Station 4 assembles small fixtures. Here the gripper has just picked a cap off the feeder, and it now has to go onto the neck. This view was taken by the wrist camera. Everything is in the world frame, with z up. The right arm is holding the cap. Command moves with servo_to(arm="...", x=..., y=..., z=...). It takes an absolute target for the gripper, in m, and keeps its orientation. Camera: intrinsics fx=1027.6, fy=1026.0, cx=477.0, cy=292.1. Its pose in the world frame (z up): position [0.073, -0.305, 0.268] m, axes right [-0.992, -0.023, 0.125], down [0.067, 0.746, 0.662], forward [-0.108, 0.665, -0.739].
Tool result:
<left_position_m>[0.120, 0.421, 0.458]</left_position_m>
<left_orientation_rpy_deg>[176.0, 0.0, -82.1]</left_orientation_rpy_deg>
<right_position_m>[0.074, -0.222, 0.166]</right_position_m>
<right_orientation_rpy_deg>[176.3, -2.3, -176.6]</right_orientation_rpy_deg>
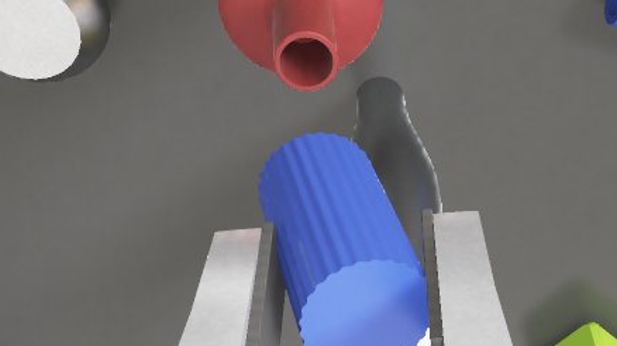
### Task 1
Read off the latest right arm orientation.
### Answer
[176.3, -2.3, -176.6]
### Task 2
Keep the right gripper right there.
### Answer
servo_to(arm="right", x=0.074, y=-0.222, z=0.166)
